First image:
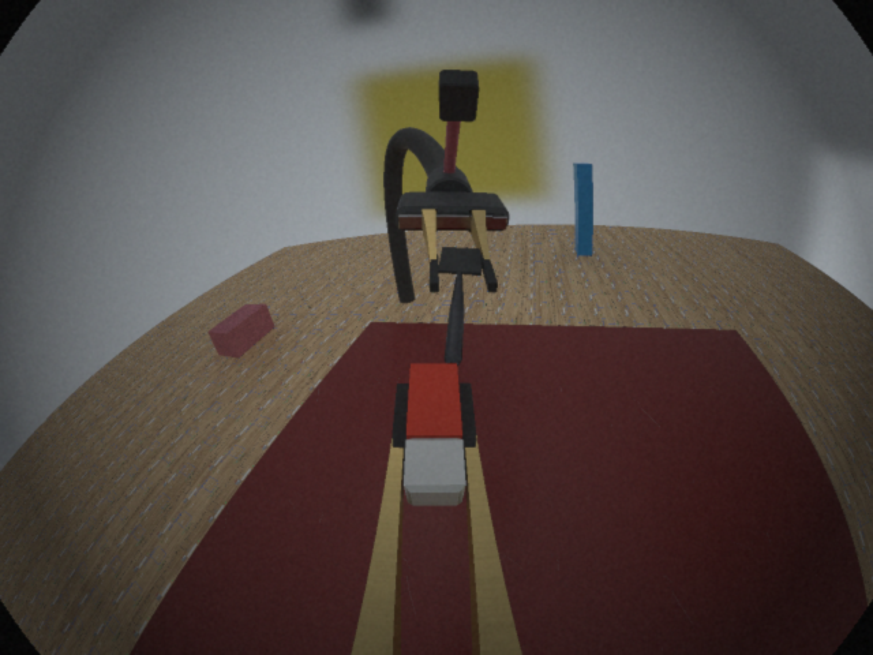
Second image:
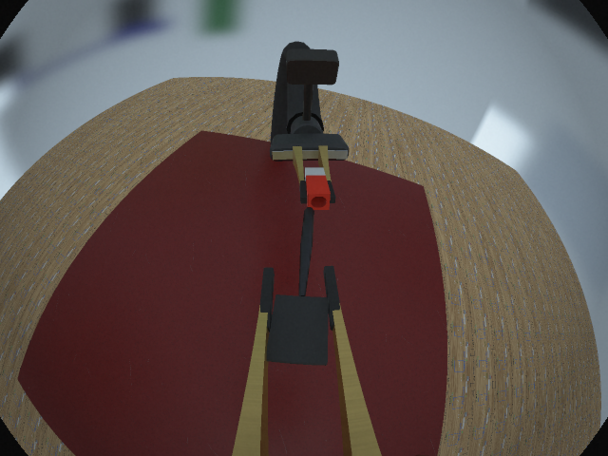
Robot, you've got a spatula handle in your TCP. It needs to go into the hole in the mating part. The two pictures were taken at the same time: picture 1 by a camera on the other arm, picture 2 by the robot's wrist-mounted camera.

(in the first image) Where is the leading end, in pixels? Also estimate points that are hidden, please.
(452, 365)
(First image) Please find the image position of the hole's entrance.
(433, 376)
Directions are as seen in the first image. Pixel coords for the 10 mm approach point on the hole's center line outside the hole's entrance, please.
(433, 360)
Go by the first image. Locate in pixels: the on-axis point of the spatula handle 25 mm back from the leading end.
(455, 331)
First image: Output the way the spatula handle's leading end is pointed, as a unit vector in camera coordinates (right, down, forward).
[-0.09, 0.63, -0.77]
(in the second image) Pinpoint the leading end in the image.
(309, 208)
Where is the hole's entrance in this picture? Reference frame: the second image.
(318, 202)
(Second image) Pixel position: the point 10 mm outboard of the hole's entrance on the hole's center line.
(319, 208)
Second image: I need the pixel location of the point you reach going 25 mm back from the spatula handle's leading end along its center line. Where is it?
(307, 227)
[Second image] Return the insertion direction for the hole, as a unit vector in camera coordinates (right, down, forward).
[-0.04, -0.64, 0.77]
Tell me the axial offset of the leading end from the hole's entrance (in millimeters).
8
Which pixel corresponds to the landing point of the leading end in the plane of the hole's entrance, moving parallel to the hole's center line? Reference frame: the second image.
(308, 203)
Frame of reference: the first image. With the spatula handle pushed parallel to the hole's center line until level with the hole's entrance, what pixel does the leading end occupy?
(453, 378)
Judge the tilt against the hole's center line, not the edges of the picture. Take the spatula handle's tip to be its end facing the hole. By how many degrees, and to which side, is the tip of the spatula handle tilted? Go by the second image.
6° to the right
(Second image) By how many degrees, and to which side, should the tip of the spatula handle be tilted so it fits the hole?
6° to the left
